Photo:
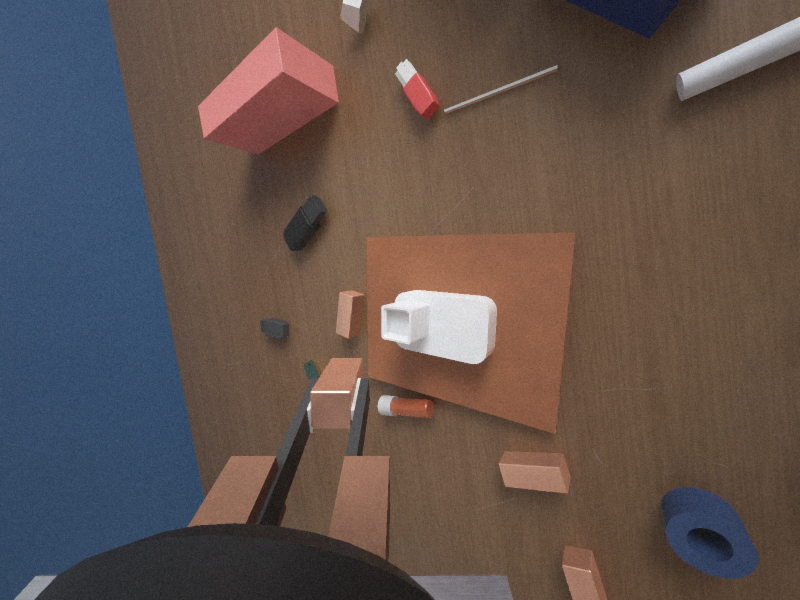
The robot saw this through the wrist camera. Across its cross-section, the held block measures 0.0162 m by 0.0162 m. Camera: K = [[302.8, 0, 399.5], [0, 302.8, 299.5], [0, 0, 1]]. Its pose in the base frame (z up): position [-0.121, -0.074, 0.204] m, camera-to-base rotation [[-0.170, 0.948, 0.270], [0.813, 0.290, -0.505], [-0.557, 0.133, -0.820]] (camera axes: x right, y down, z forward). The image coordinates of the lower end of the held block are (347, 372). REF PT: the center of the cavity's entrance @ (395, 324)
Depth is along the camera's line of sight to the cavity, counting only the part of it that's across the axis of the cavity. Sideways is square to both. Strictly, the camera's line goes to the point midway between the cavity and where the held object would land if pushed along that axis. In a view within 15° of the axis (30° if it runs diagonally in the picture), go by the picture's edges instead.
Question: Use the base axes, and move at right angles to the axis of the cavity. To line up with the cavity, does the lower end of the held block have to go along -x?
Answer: Yes
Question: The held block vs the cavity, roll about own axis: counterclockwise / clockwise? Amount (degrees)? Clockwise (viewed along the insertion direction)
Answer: 0 degrees
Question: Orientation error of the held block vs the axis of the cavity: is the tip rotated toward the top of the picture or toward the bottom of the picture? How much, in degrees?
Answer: Up, 15 degrees
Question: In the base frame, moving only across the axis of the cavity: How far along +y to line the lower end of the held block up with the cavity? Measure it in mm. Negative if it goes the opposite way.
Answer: -3.6
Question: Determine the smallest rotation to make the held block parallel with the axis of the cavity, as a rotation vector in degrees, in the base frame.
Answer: [33, 7, 0]
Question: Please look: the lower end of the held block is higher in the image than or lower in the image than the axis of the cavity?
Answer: Lower
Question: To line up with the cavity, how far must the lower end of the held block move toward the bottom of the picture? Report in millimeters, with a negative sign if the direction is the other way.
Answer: -14.8
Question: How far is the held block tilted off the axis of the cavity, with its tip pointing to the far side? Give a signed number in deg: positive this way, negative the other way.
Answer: 31
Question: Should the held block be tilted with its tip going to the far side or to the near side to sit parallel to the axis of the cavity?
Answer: Near side
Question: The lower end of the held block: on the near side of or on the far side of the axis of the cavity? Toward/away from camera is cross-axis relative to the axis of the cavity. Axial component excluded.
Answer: Far side
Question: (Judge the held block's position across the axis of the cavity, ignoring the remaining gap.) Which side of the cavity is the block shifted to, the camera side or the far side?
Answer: The far side, 7.3 mm.
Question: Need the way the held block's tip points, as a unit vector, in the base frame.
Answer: [0.11, -0.55, -0.83]
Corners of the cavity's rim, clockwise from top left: (384, 309), (407, 313), (406, 339), (384, 335)
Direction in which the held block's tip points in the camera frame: [0.00, -0.16, 0.99]
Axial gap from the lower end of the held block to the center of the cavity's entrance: 45.0 mm
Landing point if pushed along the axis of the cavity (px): (396, 349)
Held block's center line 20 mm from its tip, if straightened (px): (317, 386)
